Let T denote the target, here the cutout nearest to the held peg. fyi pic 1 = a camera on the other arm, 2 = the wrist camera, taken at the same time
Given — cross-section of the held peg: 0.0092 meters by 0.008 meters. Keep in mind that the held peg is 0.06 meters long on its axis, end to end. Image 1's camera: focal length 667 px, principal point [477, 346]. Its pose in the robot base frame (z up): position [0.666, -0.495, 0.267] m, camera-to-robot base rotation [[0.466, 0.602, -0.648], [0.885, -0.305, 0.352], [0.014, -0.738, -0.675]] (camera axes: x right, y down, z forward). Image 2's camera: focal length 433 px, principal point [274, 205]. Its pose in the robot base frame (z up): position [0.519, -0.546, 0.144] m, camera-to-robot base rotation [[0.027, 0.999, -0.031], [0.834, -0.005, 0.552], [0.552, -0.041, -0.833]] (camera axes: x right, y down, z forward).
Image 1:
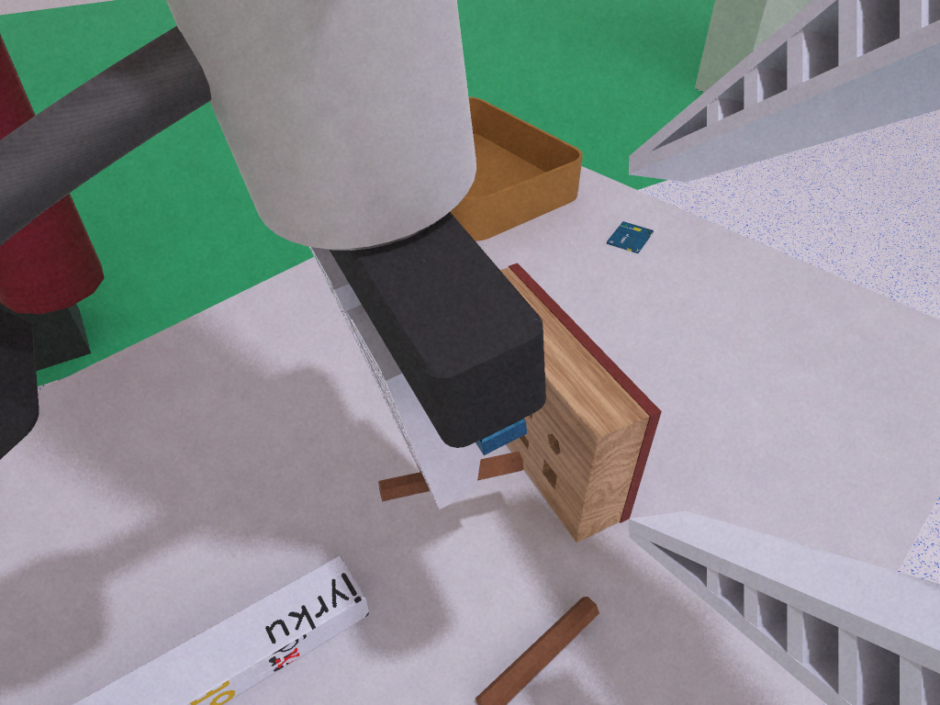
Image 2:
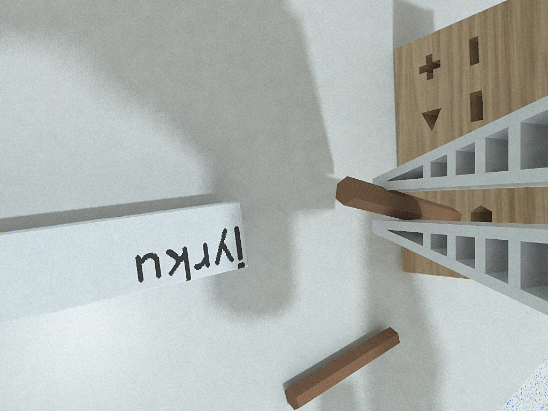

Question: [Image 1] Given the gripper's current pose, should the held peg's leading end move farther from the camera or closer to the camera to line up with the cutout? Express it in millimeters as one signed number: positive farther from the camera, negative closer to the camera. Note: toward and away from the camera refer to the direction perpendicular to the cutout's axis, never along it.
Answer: -1.5
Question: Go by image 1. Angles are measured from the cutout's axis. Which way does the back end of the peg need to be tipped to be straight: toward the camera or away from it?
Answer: The back end needs to be tipped toward the camera.
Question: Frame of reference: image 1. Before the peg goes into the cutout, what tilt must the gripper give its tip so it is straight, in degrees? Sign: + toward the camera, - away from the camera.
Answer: -2.6°
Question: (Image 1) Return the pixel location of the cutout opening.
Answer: [553, 443]
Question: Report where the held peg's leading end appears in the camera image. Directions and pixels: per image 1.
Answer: [519, 461]
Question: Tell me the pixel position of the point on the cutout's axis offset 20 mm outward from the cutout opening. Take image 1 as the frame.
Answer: [513, 460]
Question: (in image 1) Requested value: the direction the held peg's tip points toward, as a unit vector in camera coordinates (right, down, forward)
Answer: [0.95, -0.15, 0.27]
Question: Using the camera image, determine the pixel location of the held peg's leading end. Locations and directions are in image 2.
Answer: [451, 219]
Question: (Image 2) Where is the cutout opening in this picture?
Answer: [481, 218]
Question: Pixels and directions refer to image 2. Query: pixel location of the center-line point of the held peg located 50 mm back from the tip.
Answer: [366, 196]
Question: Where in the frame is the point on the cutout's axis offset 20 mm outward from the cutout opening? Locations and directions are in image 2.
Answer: [451, 219]
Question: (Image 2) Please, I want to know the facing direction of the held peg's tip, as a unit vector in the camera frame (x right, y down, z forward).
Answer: [0.79, 0.17, 0.59]
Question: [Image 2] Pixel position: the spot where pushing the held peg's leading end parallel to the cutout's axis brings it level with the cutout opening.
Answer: [476, 218]
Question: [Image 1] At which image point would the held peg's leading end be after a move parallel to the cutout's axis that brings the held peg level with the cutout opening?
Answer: [553, 446]
